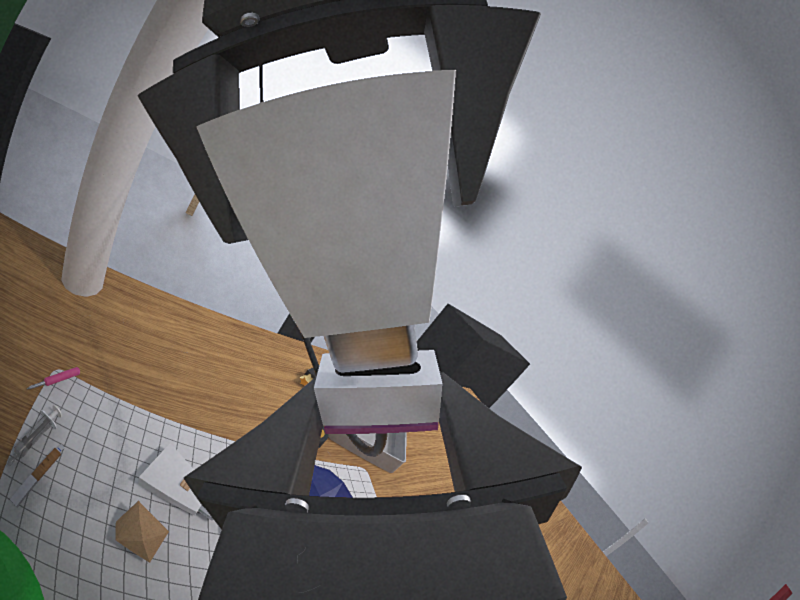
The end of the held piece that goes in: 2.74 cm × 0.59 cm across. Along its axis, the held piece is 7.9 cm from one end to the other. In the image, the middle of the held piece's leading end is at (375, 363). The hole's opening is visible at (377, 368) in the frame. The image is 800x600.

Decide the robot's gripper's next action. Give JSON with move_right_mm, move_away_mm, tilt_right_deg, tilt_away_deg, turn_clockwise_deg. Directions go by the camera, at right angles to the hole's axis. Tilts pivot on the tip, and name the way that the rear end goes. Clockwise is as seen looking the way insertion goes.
{"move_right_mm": 0.5, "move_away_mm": 2.0, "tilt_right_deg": 7, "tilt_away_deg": 4, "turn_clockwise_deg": -1}
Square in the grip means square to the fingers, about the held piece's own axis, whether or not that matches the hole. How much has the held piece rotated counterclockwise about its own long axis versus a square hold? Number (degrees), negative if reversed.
0
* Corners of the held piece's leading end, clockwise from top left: (338, 361), (414, 352), (416, 364), (336, 373)
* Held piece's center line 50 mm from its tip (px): (342, 207)
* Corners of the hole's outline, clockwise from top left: (336, 363), (419, 360), (421, 373), (334, 376)
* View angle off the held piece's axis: 49 degrees
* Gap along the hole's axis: 3.9 mm
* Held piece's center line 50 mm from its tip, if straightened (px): (366, 202)
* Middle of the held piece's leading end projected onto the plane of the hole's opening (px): (376, 372)
